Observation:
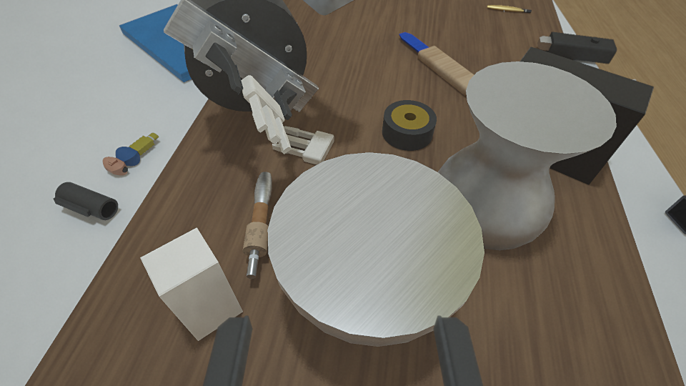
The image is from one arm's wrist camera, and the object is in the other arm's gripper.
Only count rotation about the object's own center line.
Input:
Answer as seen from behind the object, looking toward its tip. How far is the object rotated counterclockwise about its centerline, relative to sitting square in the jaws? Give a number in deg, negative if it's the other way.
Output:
16
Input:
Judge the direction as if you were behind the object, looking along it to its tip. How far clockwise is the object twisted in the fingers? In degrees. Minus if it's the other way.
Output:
-16
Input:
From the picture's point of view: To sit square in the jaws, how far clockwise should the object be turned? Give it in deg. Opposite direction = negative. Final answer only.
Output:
-16
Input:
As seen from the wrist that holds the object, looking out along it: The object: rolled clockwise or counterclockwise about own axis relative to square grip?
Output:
counterclockwise
